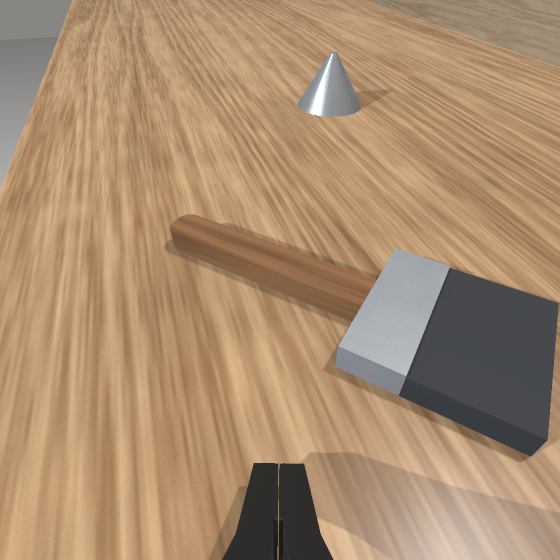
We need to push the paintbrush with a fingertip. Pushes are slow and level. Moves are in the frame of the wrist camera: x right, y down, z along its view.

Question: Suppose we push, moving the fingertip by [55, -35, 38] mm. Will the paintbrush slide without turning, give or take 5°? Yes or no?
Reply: No
